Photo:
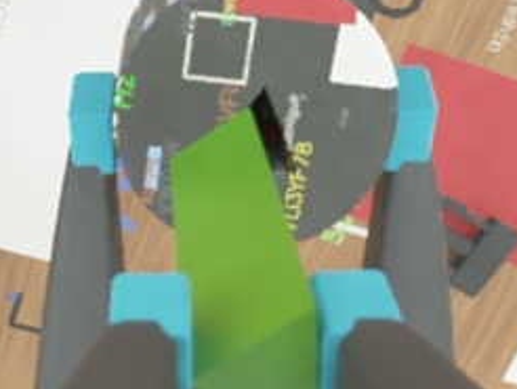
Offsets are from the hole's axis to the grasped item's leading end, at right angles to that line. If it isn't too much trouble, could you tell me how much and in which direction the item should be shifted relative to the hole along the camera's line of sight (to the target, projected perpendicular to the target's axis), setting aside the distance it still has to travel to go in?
2.7 mm away from the camera
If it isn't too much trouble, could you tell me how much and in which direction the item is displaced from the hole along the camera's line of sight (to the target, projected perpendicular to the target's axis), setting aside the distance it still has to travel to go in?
2.7 mm toward the camera
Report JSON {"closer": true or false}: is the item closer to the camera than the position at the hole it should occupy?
{"closer": true}
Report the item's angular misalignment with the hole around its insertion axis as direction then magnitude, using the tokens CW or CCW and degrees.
CW 19
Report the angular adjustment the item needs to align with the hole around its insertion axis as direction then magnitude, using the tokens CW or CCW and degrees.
CCW 19
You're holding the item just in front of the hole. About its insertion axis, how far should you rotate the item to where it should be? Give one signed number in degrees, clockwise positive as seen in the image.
-19°
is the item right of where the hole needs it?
no
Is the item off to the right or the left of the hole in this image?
The left
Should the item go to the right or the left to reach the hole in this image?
The right
